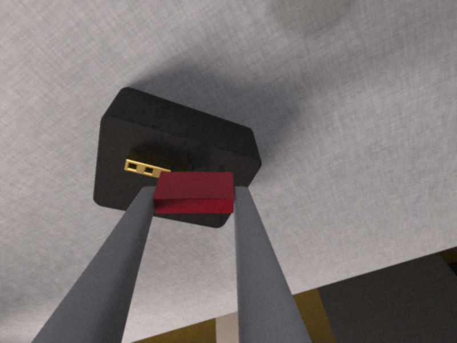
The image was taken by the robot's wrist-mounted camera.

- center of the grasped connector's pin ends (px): [199, 166]
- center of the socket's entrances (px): [156, 172]
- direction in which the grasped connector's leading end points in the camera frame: [-0.02, -0.63, 0.77]
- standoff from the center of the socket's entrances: 1 mm
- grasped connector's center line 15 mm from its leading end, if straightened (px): [198, 187]
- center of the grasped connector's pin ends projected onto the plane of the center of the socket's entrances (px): [199, 165]
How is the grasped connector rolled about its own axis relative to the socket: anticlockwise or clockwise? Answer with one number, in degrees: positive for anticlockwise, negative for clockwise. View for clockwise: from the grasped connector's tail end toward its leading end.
22
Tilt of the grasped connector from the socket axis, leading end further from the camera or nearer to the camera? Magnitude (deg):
0°
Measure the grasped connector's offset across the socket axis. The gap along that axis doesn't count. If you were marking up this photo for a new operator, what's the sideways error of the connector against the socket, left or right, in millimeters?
Right, 20 mm
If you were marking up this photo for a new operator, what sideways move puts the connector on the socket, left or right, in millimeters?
Left, 20 mm
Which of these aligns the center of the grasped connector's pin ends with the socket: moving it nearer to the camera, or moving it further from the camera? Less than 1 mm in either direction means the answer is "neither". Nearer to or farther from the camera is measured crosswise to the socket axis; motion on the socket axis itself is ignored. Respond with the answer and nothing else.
further
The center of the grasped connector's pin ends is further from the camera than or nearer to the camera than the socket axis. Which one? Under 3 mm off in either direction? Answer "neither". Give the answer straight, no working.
nearer
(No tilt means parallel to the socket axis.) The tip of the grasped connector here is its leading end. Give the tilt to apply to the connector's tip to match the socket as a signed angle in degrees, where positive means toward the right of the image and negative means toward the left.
-3°
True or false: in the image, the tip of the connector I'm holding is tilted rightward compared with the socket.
True
